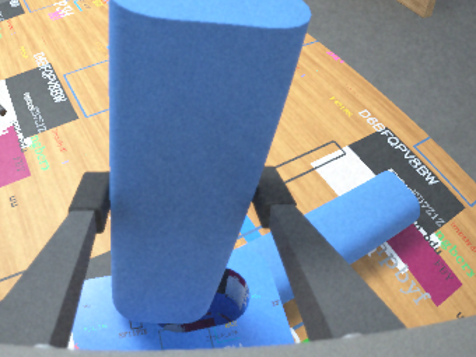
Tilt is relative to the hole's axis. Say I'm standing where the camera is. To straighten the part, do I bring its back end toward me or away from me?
Toward
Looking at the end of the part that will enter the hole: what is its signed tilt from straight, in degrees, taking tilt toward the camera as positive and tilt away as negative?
3°
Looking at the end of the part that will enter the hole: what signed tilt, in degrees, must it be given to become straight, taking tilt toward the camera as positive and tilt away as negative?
-3°
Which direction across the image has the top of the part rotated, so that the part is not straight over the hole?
Right
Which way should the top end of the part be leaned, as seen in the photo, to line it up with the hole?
Left
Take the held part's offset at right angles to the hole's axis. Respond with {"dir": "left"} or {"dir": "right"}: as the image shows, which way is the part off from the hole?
{"dir": "left"}
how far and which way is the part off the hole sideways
15.7 mm left
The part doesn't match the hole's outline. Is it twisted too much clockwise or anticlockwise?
clockwise
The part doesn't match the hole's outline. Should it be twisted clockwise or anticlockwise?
anticlockwise
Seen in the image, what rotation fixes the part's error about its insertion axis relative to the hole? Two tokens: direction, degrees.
anticlockwise 10
